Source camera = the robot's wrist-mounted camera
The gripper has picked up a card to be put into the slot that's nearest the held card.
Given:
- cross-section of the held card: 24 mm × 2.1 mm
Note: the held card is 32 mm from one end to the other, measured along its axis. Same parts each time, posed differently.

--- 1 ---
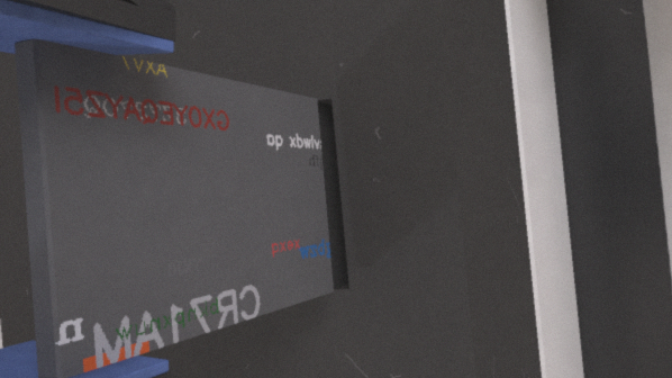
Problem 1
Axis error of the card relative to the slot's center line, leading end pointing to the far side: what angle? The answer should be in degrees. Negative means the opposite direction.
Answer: 0
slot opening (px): (331, 194)
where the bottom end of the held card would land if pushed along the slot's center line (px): (331, 194)
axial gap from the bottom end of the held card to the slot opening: 2.6 mm

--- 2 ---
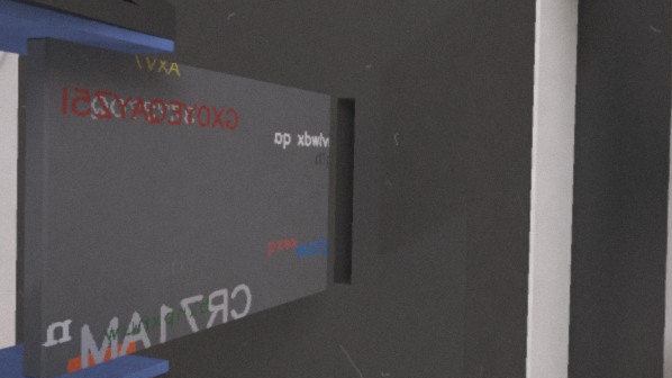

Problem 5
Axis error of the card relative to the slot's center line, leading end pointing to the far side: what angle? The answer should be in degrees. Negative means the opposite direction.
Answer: 0
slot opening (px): (344, 191)
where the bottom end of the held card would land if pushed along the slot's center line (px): (344, 191)
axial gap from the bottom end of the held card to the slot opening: 4.7 mm

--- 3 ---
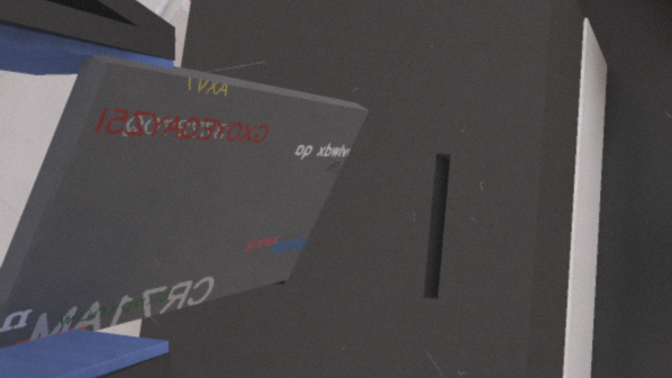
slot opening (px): (437, 224)
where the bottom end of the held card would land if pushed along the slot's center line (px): (423, 211)
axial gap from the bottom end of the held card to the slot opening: 28.2 mm

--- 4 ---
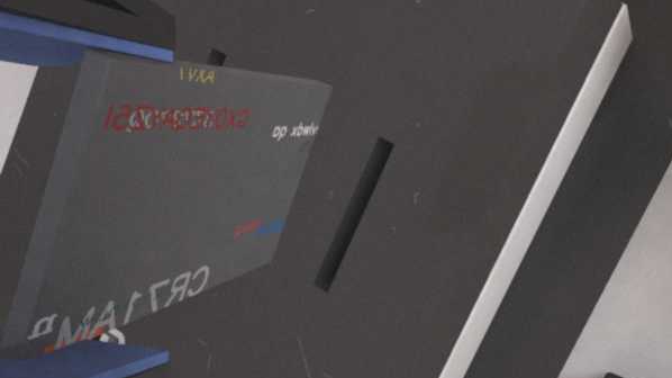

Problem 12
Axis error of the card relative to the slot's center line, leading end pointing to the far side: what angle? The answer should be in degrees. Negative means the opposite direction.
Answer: 4
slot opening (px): (352, 216)
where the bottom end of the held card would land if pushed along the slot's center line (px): (342, 169)
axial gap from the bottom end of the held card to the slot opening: 11.4 mm

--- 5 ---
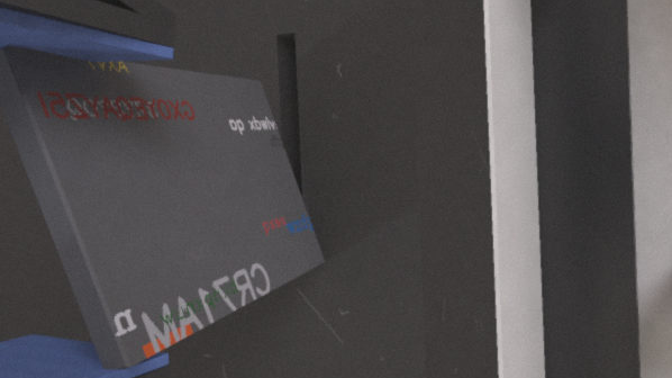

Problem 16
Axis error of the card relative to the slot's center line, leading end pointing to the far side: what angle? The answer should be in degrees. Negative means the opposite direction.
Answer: 9
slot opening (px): (290, 129)
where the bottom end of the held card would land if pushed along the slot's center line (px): (294, 174)
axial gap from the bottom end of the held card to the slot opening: 1.5 mm

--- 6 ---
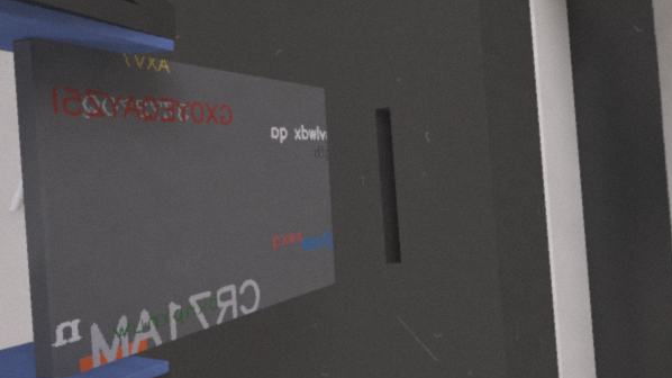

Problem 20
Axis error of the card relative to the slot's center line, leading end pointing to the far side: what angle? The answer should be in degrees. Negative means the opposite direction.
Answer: 0
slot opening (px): (388, 185)
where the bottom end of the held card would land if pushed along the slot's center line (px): (401, 183)
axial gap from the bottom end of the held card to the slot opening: 19.2 mm

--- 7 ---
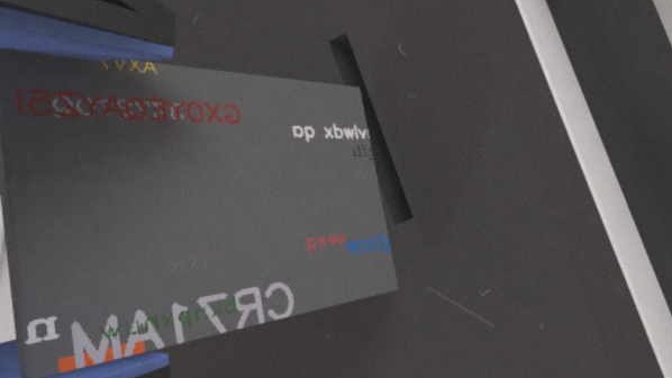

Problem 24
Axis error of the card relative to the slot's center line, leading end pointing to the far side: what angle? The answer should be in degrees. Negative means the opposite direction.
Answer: -20
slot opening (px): (370, 127)
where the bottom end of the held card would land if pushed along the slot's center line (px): (387, 187)
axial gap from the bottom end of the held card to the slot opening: 3.0 mm

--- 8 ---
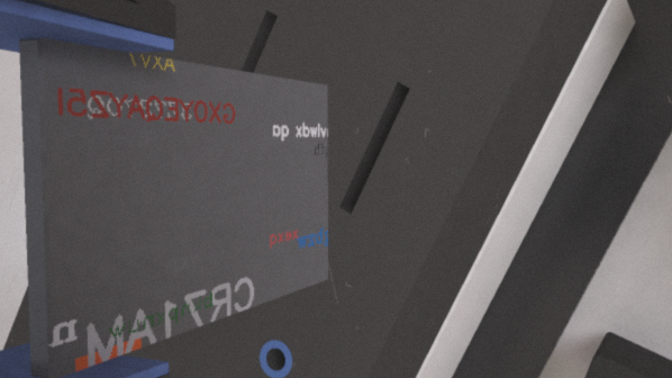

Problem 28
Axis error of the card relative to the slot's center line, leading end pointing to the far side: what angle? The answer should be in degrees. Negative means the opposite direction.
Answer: 0
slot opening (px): (374, 148)
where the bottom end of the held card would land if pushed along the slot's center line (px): (420, 179)
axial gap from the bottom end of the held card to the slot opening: 26.6 mm
